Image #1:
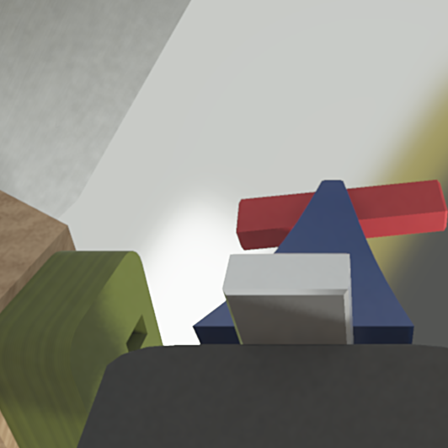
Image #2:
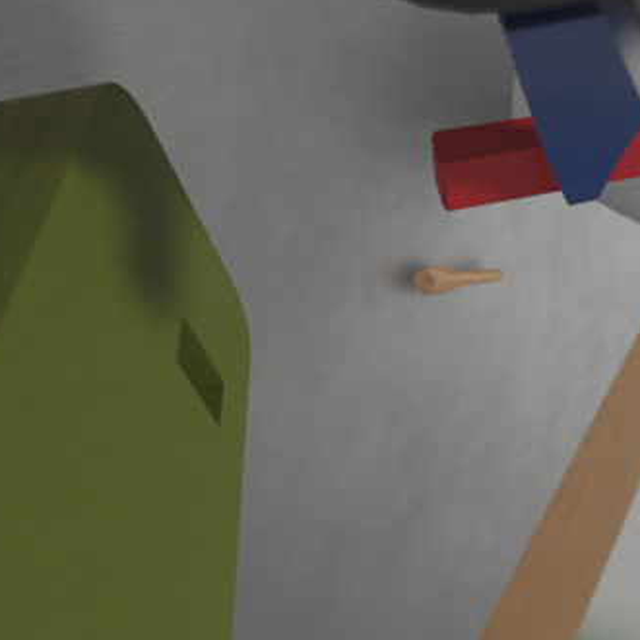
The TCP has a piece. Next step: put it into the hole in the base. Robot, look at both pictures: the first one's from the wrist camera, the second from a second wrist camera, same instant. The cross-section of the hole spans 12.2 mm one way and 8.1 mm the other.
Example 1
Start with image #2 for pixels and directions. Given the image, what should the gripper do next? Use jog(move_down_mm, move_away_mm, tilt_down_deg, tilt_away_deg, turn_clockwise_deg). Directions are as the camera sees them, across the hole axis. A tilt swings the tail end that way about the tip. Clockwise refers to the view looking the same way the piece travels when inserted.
jog(20.4, -32.1, -1, -6, 16)
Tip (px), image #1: [239, 225]
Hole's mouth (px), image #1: [137, 338]
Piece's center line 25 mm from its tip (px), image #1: [335, 215]
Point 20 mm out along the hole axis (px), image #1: [205, 338]
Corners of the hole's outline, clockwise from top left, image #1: [142, 313], [147, 333], [132, 364], [125, 343]
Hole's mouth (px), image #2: [201, 372]
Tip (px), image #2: [436, 173]
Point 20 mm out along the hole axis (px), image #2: [363, 335]
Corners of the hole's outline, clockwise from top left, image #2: [183, 315], [224, 382], [219, 427], [175, 360]
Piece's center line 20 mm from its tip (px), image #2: [550, 154]
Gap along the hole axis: 34.2 mm
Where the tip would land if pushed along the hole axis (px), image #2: [227, 215]
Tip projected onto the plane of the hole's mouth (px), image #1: [108, 225]
